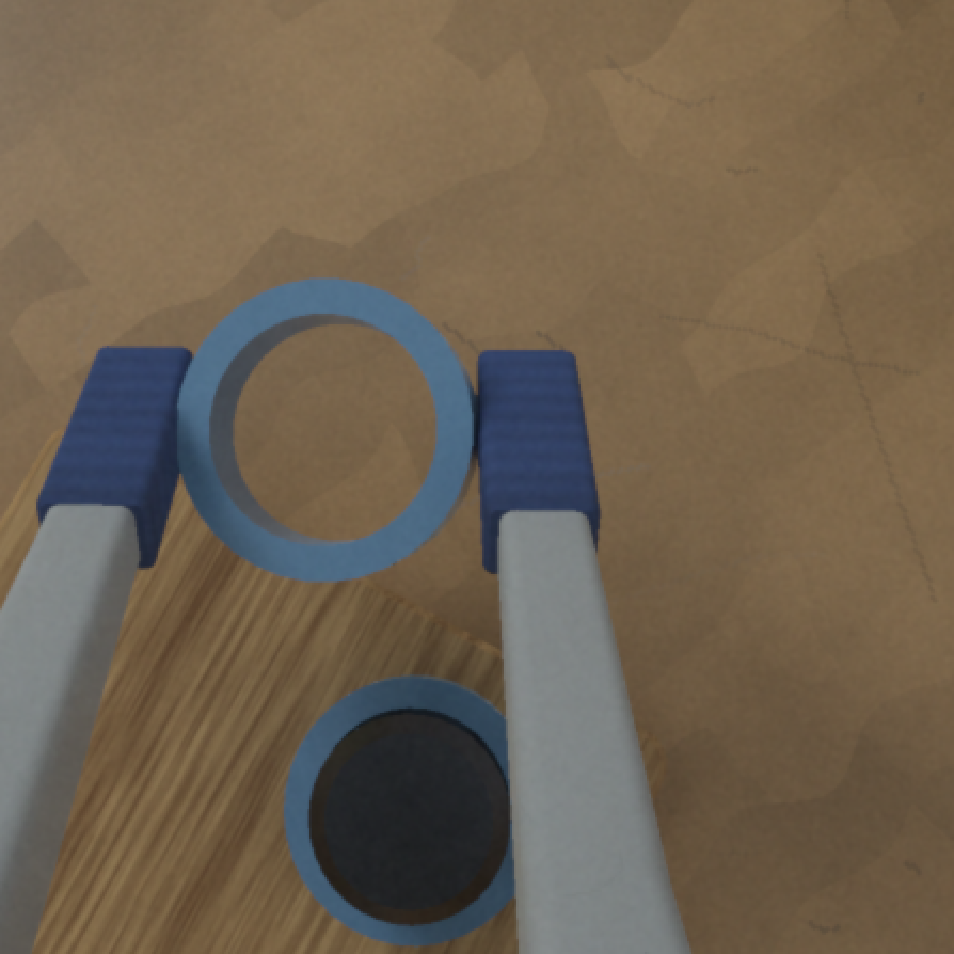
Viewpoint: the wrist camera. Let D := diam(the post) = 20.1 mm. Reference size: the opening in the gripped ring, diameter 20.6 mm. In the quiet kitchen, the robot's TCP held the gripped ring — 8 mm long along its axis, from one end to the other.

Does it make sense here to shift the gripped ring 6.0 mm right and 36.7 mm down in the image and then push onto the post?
No. Tilt the gripped ring's tail end 5° right and 6° up in the image, pivoting on its leading end. Then make that move, and guide it straight on.
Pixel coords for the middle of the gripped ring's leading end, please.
[338, 431]
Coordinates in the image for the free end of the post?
[408, 820]
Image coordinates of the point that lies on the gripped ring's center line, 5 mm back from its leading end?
[328, 430]
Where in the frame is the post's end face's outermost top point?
[408, 733]
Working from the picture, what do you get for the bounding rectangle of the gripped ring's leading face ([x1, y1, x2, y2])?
[201, 291, 480, 574]
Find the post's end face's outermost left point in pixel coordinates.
[324, 820]
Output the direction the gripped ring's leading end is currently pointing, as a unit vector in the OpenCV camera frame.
[0.15, 0.07, 0.99]
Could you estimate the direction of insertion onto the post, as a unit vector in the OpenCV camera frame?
[0.06, 0.19, 0.98]
